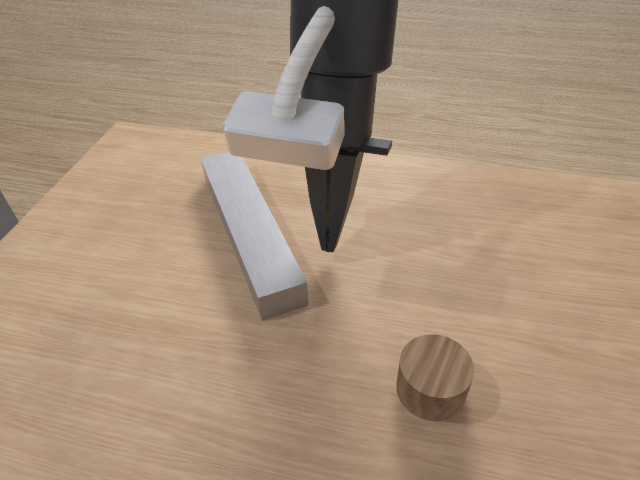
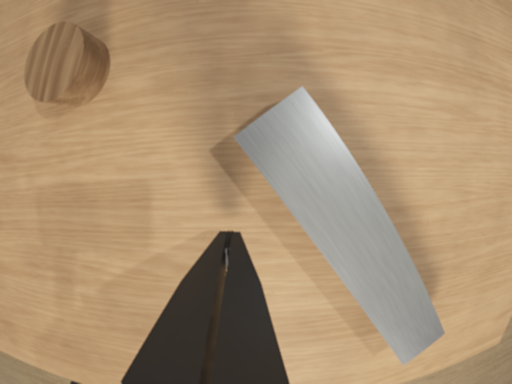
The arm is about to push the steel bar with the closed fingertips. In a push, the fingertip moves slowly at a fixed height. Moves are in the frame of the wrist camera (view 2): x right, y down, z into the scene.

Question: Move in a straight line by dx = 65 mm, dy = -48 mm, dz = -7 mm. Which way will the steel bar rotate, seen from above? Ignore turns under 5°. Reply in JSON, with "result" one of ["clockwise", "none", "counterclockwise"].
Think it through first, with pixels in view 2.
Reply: The push goes from (230, 239) to (347, 153).
In view 2, it goes mostly right.
The center of mass is at (366, 256).
The push's line passes above the center of mass.
Pushing right, above the center of mass, turns it clockwise.
Answer: {"result": "clockwise"}

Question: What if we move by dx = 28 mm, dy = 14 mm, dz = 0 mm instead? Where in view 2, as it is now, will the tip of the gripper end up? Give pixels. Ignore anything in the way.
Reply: (279, 263)
